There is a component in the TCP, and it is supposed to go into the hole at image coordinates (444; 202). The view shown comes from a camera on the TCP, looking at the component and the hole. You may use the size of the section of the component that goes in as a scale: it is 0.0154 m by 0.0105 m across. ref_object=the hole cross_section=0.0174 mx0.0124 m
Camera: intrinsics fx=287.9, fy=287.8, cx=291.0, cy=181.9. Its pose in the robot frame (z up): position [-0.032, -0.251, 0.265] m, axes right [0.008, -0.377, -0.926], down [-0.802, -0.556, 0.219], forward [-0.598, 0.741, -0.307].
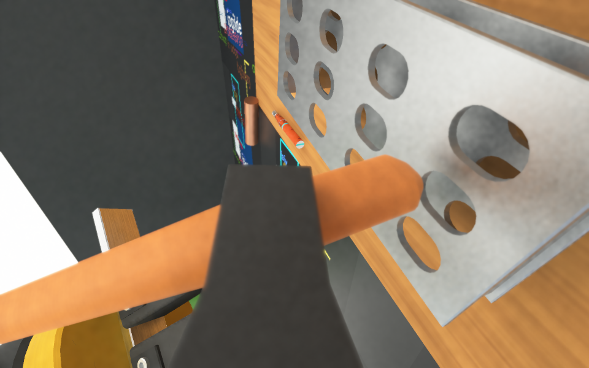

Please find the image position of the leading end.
(408, 178)

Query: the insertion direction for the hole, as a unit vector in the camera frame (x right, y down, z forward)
[0.93, -0.22, 0.31]

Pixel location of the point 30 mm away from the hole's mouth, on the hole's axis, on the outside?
(335, 236)

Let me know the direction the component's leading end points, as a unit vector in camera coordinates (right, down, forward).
[0.91, -0.28, 0.31]

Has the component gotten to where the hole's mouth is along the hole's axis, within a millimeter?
No

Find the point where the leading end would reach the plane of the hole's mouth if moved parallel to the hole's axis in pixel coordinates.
(433, 171)

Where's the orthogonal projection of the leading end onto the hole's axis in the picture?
(419, 210)

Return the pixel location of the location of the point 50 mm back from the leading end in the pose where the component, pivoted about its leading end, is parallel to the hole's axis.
(192, 235)

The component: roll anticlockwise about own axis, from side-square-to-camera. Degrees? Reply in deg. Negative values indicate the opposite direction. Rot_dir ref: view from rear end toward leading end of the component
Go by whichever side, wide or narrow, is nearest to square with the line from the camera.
34.2

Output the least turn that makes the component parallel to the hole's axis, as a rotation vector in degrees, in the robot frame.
[-2, 3, 0]

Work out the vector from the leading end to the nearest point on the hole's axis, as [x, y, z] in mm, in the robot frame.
[-5.4, -5.8, 0.0]

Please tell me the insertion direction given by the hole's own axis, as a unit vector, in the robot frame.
[0.00, 0.00, -1.00]

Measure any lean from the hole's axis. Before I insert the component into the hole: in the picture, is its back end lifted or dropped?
Dropped

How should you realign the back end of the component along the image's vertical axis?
Tilt it up

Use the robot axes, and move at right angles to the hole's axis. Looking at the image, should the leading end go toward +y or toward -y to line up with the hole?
-y
